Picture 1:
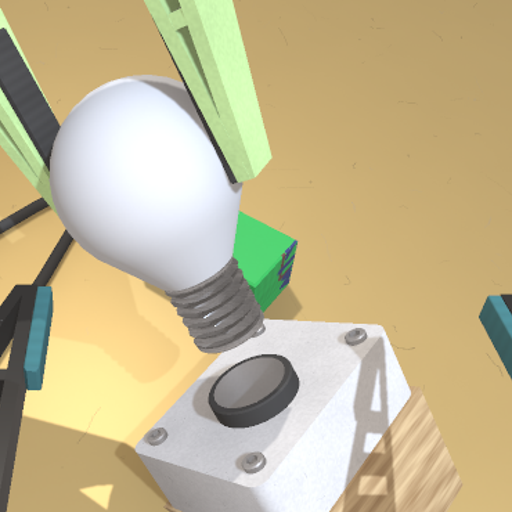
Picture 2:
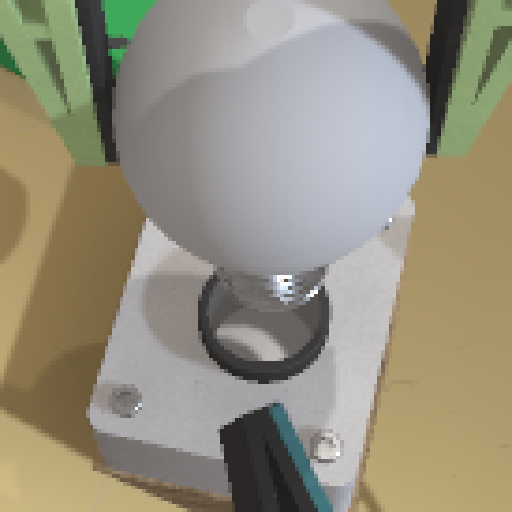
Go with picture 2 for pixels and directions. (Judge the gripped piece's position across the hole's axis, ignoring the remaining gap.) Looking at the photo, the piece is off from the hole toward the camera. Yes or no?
No
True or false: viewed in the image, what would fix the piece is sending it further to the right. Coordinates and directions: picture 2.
False
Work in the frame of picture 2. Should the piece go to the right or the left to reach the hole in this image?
The left
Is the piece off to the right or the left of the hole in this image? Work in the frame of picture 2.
The right
